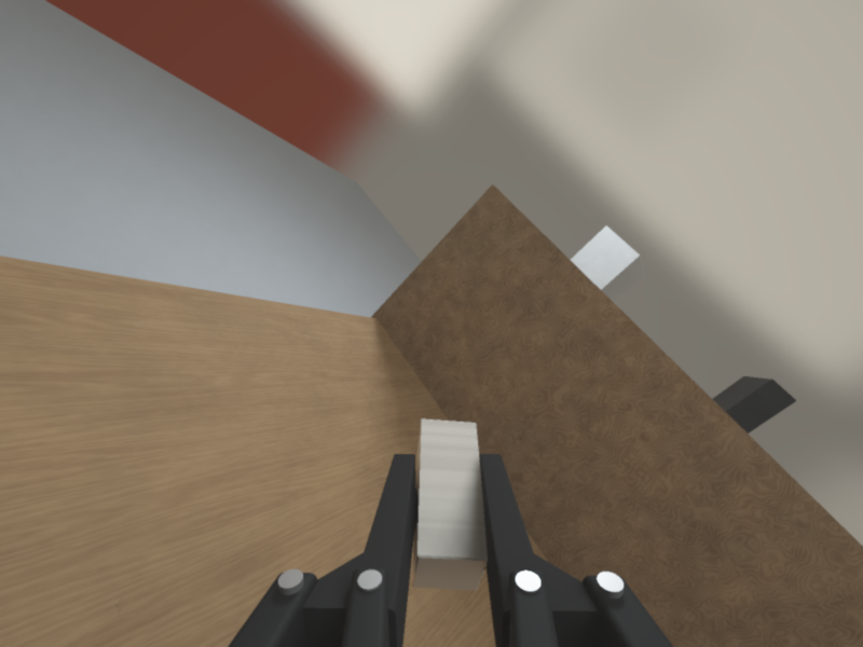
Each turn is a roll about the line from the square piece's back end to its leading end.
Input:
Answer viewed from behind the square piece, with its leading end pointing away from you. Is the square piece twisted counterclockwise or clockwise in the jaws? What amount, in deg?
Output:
Clockwise, 7.4 degrees
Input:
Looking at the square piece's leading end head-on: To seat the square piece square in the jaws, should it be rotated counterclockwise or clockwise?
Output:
Clockwise
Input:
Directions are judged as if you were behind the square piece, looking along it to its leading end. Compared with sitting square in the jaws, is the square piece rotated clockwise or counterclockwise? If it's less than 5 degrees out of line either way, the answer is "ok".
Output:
Clockwise
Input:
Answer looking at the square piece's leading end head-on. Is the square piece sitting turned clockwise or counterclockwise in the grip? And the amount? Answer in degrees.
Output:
Counterclockwise, 7.4 degrees
